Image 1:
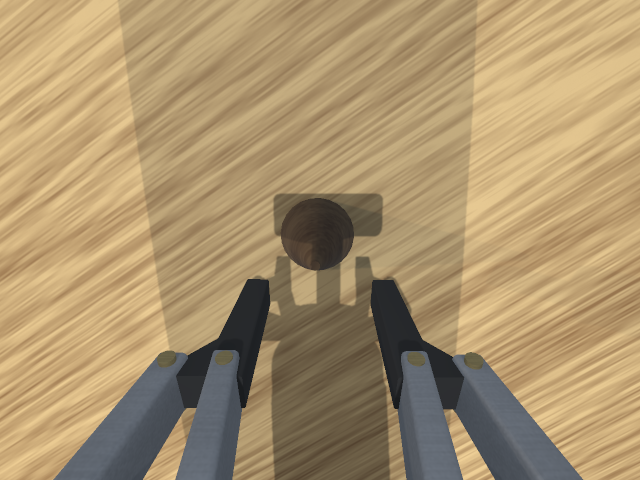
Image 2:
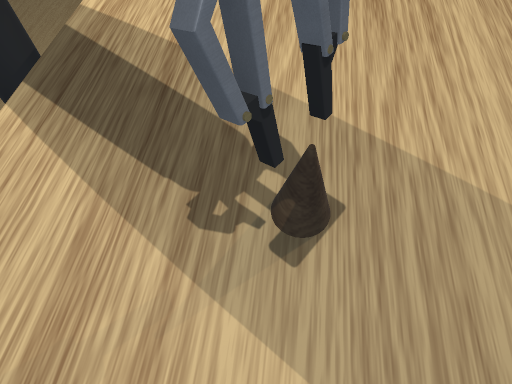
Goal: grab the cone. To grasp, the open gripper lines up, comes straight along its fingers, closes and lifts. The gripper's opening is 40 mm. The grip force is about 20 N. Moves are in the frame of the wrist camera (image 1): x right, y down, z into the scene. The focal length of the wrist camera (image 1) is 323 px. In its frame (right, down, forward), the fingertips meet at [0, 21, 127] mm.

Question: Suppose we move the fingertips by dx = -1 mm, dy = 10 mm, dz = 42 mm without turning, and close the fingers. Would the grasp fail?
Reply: Yes
